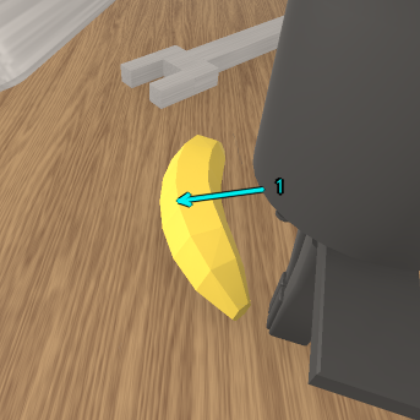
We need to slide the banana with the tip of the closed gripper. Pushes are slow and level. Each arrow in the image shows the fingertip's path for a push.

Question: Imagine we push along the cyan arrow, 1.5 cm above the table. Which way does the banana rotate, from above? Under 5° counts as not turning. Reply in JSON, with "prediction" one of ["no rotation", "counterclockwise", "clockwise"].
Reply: {"prediction": "counterclockwise"}
